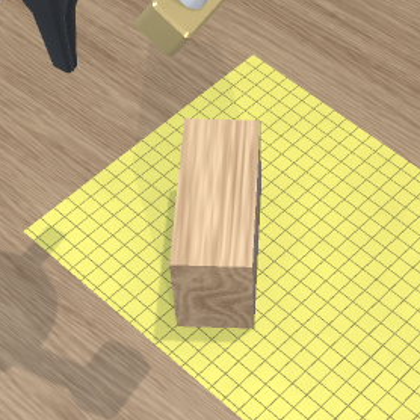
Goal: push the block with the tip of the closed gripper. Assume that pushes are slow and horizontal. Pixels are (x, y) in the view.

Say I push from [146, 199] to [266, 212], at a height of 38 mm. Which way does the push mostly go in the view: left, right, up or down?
right

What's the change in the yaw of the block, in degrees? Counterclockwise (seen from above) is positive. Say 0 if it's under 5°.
-50
